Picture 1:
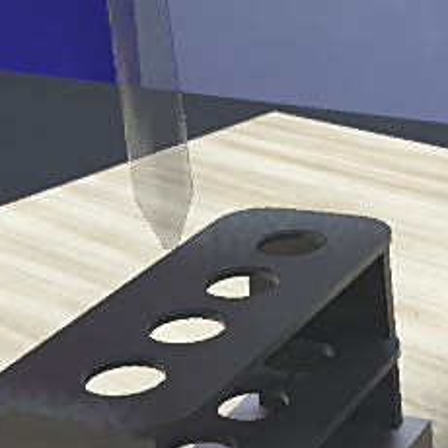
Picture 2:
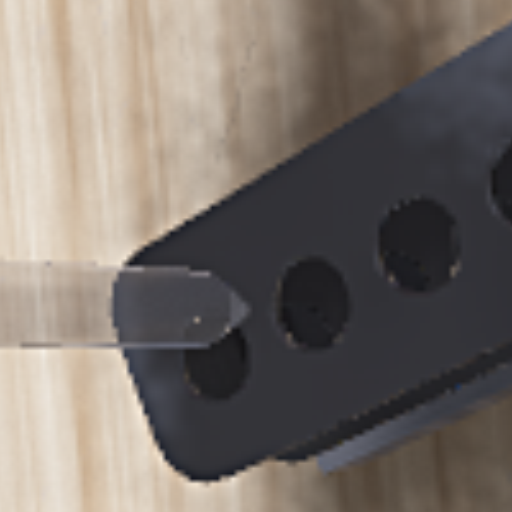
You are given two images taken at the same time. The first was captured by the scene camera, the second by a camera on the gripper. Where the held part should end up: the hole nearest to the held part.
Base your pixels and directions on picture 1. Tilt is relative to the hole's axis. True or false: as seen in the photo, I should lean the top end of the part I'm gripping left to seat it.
False
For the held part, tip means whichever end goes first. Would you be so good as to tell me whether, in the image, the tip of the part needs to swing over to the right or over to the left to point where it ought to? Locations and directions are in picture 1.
It needs to swing 2° over to the left.
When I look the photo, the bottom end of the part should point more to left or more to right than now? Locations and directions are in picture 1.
left
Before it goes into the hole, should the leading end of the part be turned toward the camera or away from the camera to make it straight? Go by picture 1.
away
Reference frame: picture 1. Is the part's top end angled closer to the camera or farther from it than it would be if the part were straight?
It's angled farther from the camera.
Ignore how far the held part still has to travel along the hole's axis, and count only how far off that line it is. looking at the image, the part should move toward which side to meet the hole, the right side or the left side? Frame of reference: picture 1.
the right side
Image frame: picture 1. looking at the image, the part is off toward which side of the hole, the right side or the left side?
the left side
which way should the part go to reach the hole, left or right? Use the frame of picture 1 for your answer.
right
